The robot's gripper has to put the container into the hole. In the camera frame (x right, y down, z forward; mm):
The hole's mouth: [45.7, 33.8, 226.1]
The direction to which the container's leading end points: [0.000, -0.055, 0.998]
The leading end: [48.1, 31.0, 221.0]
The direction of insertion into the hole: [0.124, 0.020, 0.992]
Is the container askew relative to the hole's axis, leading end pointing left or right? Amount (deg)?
Left, 7°

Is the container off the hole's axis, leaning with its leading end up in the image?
Yes

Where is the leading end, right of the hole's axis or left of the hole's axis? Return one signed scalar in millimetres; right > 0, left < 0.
3

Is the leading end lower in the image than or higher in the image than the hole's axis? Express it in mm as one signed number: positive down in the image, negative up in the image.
-3
